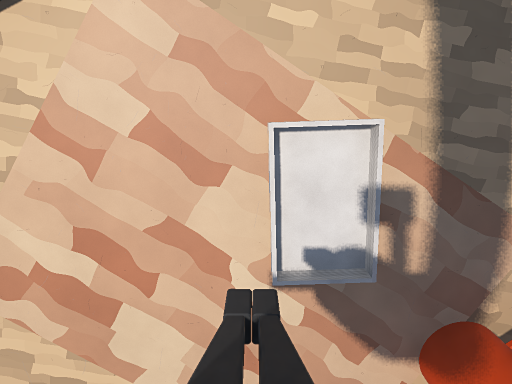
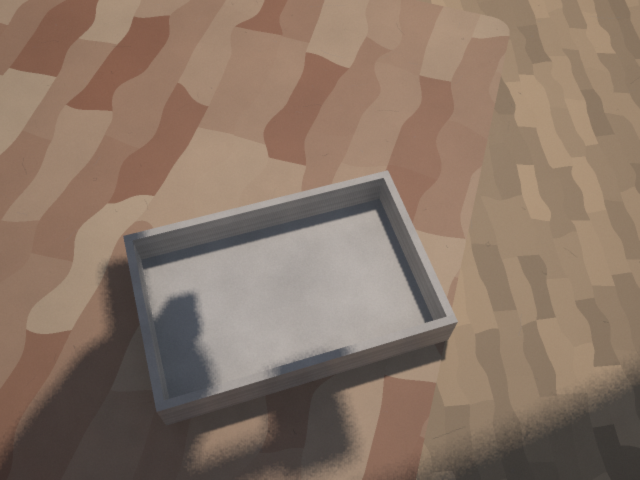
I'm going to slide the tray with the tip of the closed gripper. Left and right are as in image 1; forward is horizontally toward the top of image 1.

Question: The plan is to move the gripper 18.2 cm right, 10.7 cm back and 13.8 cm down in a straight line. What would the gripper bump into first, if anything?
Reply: Nothing
